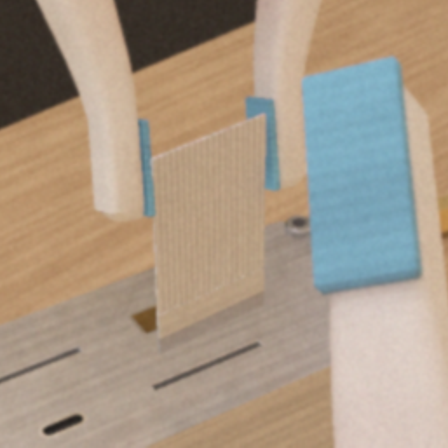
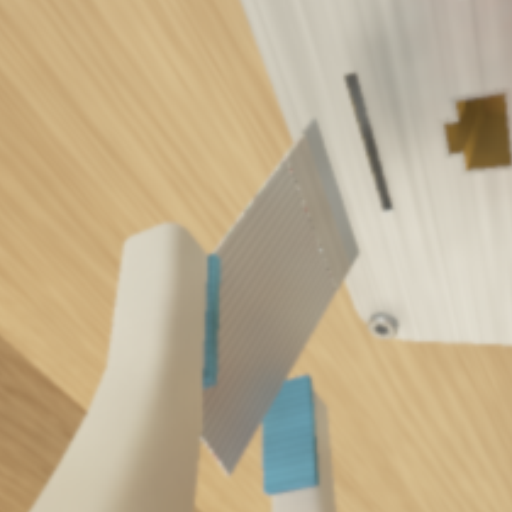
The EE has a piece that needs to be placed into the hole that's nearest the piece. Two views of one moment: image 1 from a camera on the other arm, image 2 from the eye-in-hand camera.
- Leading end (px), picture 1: (212, 328)
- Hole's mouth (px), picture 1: (207, 364)
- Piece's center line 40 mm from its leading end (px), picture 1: (210, 167)
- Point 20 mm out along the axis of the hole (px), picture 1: (207, 284)
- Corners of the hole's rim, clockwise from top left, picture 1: (151, 384), (257, 340), (262, 344), (155, 389)
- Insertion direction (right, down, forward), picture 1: [0.02, 0.91, 0.42]
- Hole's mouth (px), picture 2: (371, 149)
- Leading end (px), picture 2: (338, 191)
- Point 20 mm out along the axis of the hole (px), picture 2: (332, 229)
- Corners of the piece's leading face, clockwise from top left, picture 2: (312, 120), (316, 120), (359, 250), (355, 251)
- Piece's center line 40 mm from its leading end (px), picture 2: (216, 377)
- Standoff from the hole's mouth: 10.9 mm
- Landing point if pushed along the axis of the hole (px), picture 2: (358, 149)
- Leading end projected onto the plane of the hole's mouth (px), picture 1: (212, 370)
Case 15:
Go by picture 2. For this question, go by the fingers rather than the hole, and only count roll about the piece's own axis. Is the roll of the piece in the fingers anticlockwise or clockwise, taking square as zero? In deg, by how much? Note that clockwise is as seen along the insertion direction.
Anticlockwise, 1.0 deg
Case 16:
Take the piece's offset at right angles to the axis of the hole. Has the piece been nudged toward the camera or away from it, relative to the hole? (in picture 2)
Away from it
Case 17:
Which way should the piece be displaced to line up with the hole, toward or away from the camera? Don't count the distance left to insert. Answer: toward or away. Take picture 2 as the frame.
toward
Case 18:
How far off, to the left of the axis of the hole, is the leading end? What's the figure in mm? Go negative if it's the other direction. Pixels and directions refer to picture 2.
1.9
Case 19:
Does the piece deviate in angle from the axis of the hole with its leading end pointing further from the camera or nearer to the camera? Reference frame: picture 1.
Further
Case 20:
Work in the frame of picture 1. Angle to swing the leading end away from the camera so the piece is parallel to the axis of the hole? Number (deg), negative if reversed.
-4.9
